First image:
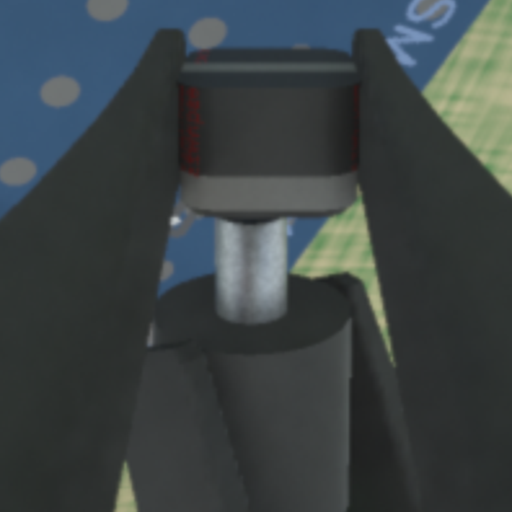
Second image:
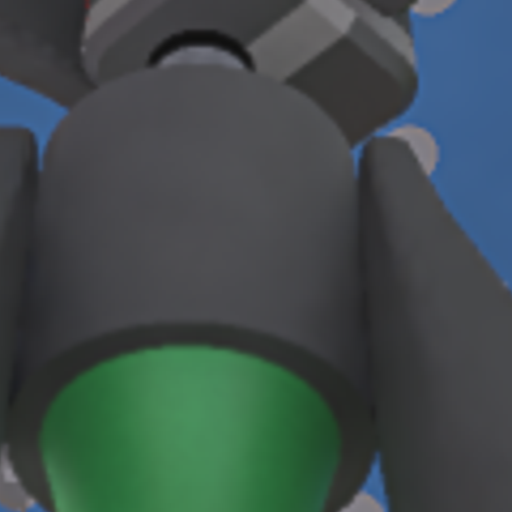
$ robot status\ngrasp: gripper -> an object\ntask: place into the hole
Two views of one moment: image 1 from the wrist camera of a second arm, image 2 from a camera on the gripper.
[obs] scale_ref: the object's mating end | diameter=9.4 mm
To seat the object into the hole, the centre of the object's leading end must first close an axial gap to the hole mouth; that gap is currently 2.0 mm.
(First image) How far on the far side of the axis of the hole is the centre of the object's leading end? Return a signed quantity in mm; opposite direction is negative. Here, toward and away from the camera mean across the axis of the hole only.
0.0
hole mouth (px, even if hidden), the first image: (250, 197)
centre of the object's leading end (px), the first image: (251, 212)
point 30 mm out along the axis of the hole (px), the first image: (251, 412)
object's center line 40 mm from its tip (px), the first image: (252, 493)
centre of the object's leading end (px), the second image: (200, 87)
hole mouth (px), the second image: (200, 72)
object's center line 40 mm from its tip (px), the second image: (190, 446)
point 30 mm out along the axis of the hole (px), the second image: (193, 321)
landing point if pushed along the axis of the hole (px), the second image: (201, 72)
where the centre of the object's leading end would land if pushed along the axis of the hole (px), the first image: (251, 197)
